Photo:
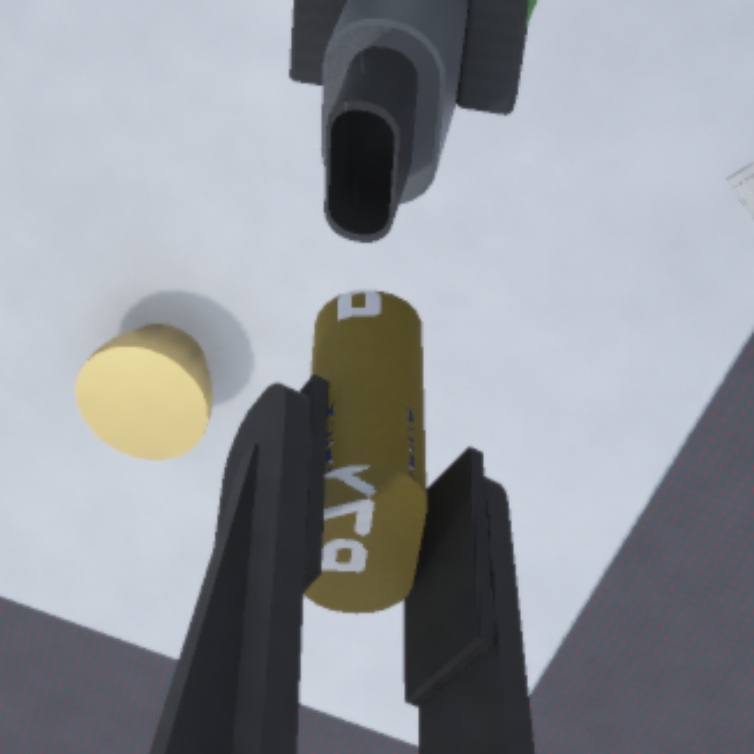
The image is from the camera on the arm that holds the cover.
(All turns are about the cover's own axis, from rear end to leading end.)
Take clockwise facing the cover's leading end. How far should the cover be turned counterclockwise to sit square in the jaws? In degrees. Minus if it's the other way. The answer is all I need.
26.9
